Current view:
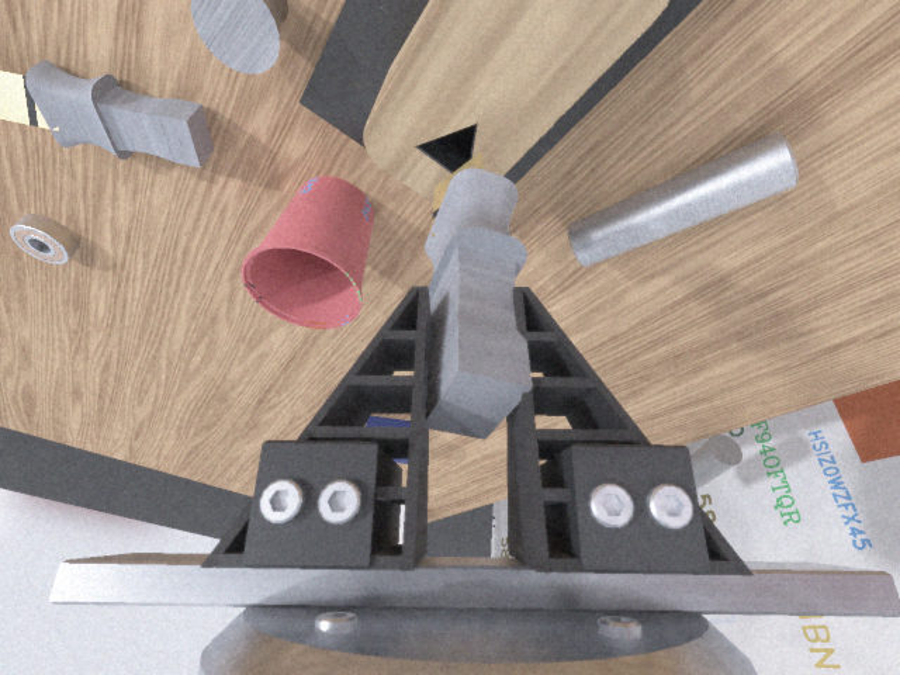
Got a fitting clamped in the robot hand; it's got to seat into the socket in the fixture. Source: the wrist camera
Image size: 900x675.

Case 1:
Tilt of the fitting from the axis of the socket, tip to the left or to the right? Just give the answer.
left

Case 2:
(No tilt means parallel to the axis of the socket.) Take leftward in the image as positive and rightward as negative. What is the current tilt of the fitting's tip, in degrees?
5°

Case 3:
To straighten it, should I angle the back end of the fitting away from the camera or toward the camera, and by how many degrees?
Away from the camera, 3 degrees
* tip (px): (468, 179)
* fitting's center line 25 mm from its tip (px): (469, 233)
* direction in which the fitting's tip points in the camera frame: [0.01, -0.76, 0.65]
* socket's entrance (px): (453, 152)
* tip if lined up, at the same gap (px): (450, 167)
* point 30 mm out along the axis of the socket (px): (441, 218)

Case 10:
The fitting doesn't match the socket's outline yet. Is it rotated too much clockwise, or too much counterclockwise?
It's rotated too much counterclockwise.
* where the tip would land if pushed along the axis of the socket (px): (470, 164)
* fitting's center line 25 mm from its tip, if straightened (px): (460, 236)

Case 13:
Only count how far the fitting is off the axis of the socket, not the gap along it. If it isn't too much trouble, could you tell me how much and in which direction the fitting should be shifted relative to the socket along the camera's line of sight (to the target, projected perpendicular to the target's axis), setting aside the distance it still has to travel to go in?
2.7 mm toward the camera

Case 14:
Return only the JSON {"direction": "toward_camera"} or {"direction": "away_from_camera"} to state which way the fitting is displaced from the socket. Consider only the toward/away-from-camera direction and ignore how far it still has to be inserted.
{"direction": "away_from_camera"}
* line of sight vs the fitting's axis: 30°
